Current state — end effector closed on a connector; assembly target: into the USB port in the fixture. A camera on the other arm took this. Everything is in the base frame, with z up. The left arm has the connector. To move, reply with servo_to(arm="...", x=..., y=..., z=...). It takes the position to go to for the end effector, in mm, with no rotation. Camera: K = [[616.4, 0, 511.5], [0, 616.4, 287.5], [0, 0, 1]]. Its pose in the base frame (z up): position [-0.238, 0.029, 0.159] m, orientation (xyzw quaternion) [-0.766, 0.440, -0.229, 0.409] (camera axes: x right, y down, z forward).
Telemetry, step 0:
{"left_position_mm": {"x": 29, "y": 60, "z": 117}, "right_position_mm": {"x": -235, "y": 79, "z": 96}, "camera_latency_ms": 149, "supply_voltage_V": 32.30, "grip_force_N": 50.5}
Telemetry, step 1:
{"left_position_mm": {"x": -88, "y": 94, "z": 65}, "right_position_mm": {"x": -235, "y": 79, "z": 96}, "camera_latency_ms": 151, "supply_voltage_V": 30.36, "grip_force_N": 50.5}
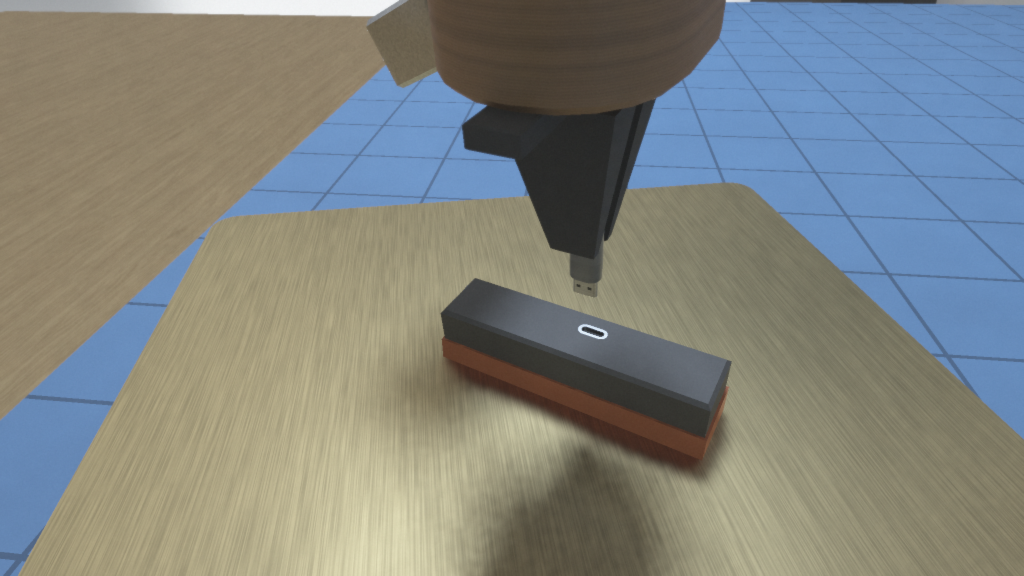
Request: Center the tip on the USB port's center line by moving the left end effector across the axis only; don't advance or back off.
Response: servo_to(arm="left", x=-81, y=94, z=66)
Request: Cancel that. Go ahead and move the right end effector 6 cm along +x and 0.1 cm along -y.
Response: servo_to(arm="right", x=-175, y=78, z=96)
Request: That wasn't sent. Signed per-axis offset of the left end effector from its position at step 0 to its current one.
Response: {"x": -117, "y": 34, "z": -52}
